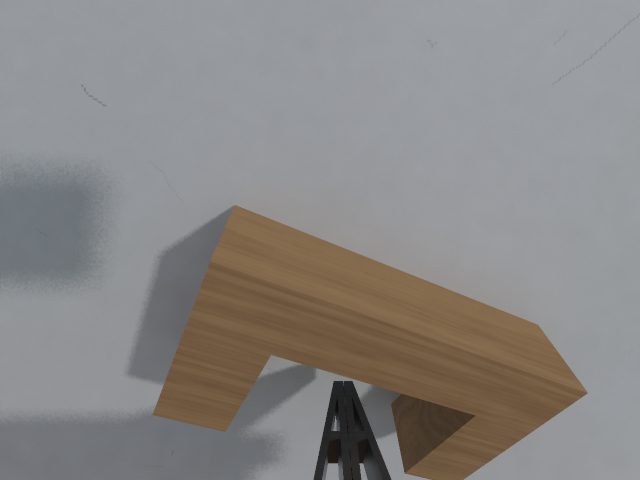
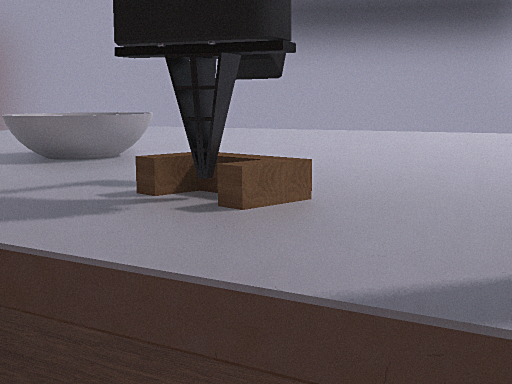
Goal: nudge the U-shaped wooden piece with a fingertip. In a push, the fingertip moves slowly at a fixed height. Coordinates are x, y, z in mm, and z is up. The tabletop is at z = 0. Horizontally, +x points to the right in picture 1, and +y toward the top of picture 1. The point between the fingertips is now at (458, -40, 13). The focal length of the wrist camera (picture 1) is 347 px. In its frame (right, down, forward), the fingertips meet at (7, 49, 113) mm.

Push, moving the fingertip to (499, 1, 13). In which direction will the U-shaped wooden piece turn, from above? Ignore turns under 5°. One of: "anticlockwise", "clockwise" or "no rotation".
anticlockwise

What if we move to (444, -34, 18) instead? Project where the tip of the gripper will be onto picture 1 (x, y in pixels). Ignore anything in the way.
(298, 392)

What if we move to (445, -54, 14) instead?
(303, 416)

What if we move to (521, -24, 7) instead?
(539, 339)

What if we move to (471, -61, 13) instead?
(377, 425)
